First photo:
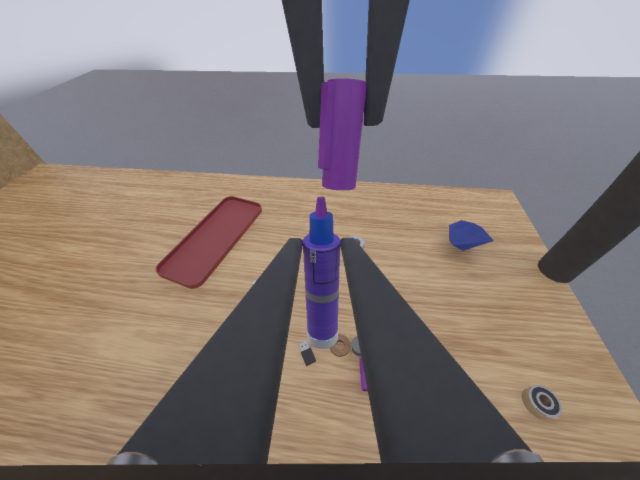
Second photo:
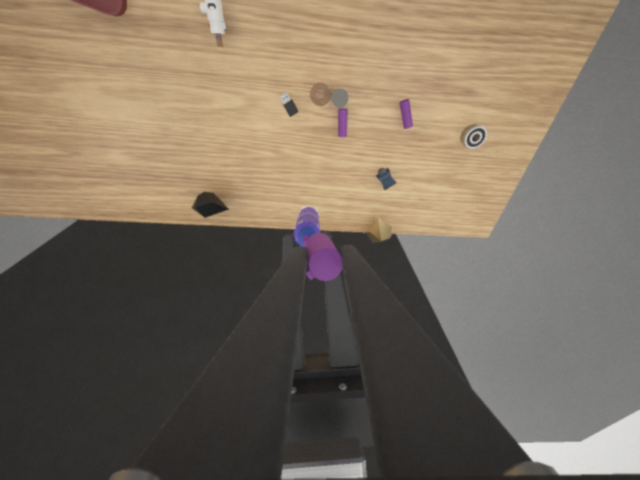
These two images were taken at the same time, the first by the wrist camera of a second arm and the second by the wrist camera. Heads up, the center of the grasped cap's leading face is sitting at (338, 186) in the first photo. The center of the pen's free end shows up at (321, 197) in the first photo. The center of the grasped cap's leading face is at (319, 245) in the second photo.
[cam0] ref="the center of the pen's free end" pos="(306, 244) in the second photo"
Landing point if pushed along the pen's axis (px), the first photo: (338, 197)
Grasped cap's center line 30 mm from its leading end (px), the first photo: (344, 109)
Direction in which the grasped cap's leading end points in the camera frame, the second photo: [-0.08, -0.19, 0.98]

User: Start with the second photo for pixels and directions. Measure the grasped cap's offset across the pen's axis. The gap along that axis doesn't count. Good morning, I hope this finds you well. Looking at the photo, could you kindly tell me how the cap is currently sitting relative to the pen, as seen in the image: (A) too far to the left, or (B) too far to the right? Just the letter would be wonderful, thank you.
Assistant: B

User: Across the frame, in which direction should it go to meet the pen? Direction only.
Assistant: left
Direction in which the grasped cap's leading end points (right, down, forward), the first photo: [-0.05, 0.91, 0.41]
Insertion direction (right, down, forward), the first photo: [0.01, 0.87, 0.49]
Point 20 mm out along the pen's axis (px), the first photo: (320, 150)
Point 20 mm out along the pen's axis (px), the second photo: (305, 255)
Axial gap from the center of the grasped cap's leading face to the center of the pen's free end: 4.8 mm
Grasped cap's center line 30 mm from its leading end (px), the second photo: (324, 259)
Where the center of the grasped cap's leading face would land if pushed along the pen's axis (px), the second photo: (318, 243)

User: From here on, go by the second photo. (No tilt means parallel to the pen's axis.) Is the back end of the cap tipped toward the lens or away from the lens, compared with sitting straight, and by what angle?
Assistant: Toward the lens, 6°

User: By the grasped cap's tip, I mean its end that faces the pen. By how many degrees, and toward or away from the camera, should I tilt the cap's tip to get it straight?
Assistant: 6 degrees, toward the camera.

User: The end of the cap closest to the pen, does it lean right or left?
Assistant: It leans left.

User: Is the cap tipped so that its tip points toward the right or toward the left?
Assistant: Its tip points toward the left.
